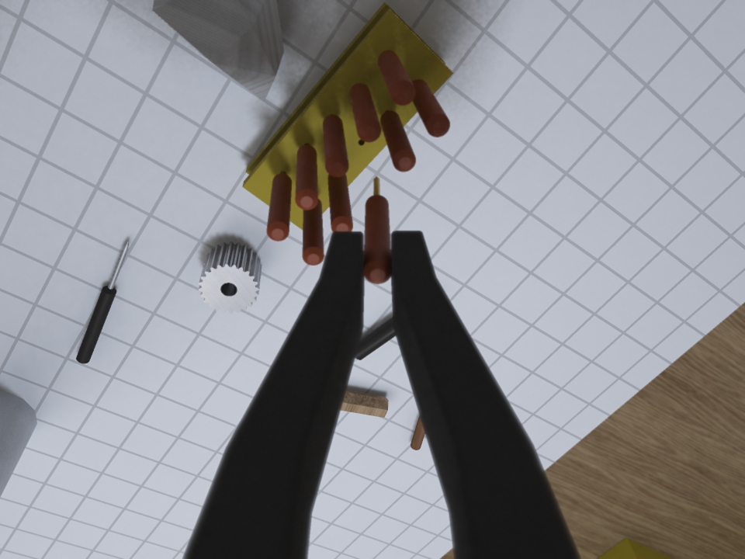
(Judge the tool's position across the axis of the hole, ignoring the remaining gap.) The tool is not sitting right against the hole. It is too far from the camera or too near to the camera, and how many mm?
Too far from the camera, by 1.9 mm.

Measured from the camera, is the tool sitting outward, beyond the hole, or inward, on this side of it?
Outward

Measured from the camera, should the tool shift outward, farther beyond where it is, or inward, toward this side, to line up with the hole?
Inward

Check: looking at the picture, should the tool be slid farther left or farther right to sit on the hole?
Farther left

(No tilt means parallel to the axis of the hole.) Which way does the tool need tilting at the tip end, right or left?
Left

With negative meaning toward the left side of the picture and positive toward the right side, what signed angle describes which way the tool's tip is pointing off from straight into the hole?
+5°
